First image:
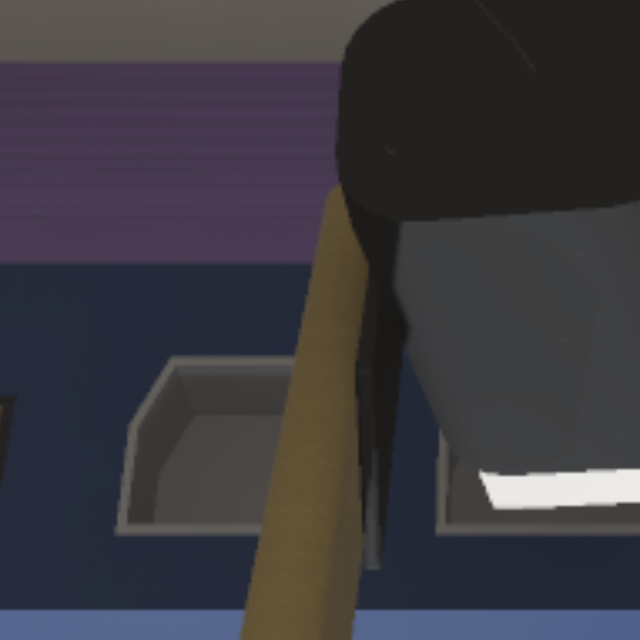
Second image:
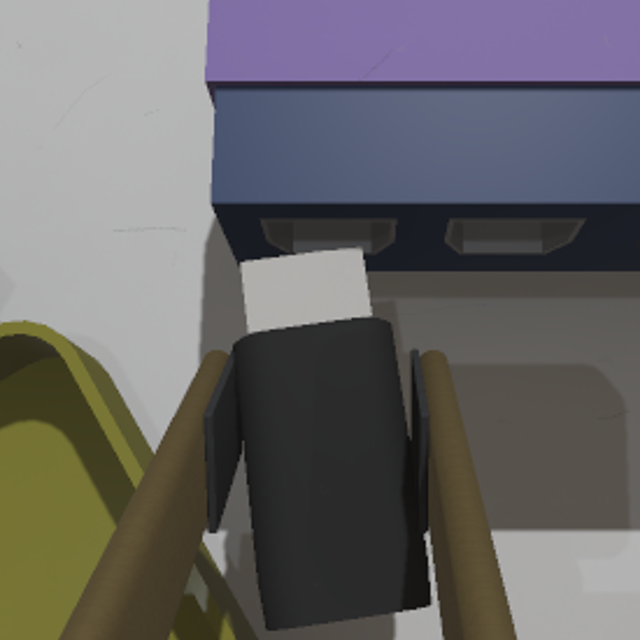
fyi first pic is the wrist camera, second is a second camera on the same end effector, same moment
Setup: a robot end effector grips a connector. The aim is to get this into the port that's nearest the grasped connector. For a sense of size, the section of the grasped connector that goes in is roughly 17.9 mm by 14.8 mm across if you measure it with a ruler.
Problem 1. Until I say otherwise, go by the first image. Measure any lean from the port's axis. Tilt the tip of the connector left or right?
Left
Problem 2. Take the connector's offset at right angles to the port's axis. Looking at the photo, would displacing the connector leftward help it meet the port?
Yes
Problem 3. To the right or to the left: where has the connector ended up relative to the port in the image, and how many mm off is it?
To the right, 4.0 mm
